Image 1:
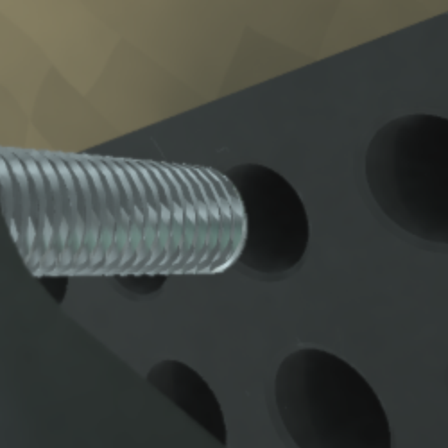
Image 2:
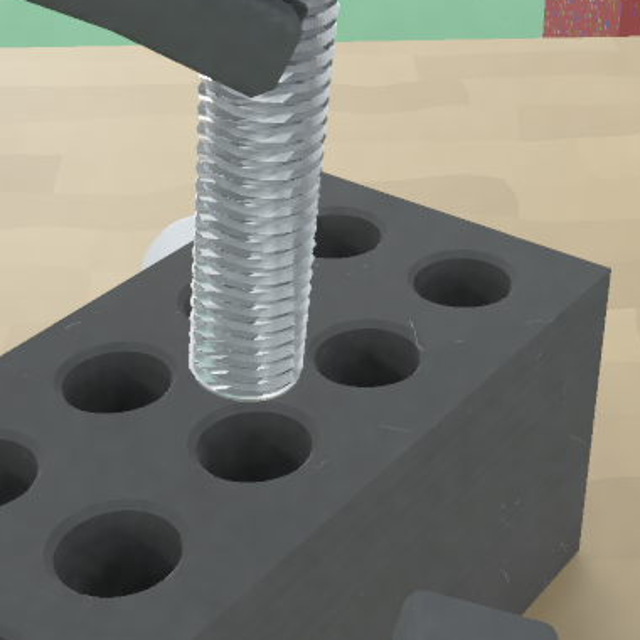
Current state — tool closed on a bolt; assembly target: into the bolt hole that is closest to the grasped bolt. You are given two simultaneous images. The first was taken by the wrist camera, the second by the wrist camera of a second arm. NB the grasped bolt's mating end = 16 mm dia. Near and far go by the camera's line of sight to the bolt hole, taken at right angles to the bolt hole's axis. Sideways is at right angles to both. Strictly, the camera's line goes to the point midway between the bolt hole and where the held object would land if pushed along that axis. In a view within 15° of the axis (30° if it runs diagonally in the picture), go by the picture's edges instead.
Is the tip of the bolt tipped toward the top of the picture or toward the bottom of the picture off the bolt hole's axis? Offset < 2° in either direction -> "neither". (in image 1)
down
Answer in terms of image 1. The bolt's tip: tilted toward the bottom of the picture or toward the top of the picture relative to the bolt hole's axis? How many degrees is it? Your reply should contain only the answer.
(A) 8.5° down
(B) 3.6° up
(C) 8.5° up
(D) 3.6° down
A
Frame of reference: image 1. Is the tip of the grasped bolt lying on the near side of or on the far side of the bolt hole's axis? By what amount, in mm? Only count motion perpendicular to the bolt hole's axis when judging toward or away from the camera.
1.7 mm to the near side
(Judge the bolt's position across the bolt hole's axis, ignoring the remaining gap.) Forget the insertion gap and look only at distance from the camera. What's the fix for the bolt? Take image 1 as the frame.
Move it away from the camera.
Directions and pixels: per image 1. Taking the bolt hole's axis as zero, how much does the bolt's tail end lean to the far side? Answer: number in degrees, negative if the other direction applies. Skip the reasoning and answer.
+1.3
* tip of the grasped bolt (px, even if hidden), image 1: [205, 218]
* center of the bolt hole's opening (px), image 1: [253, 218]
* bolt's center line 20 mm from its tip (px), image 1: [110, 214]
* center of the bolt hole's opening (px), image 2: [253, 440]
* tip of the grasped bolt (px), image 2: [245, 368]
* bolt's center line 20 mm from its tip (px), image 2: [253, 249]
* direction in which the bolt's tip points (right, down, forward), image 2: [-0.13, 0.73, 0.67]
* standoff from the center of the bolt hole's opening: 14.6 mm
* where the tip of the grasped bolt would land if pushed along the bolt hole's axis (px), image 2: [253, 449]
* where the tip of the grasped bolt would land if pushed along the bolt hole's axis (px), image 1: [259, 207]
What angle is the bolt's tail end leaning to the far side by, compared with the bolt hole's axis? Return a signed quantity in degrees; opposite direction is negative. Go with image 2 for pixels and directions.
-5.1
